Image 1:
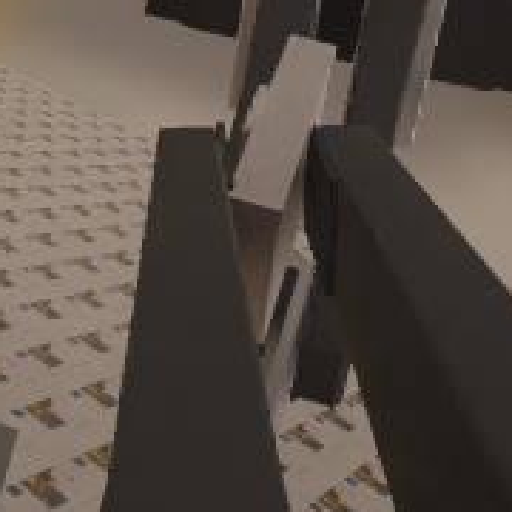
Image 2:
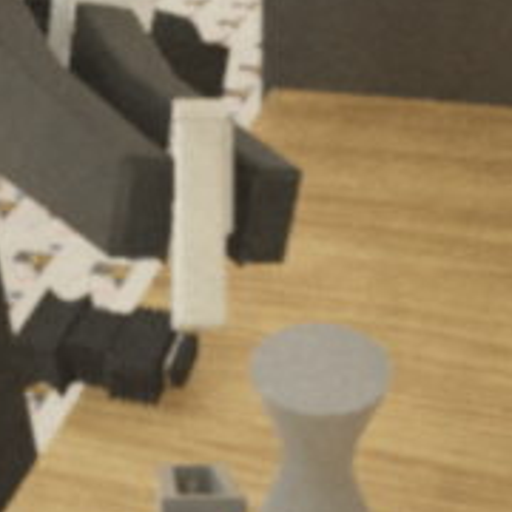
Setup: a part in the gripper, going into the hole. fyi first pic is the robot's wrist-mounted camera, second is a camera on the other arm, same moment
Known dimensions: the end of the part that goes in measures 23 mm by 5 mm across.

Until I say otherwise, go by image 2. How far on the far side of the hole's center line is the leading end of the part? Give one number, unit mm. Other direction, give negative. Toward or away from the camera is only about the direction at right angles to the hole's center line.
0
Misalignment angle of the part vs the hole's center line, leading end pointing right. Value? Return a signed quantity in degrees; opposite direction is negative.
0
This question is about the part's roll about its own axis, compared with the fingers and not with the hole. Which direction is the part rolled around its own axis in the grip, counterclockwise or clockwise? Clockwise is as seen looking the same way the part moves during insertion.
clockwise
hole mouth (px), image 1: (258, 337)
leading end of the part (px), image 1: (268, 254)
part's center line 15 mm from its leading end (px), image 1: (279, 170)
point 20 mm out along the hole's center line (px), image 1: (271, 240)
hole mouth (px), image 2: (196, 478)
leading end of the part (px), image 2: (196, 327)
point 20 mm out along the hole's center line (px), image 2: (195, 305)
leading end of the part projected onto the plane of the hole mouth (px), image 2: (197, 478)
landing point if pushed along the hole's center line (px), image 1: (258, 338)
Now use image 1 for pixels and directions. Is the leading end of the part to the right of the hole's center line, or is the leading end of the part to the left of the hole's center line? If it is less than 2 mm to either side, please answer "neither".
neither
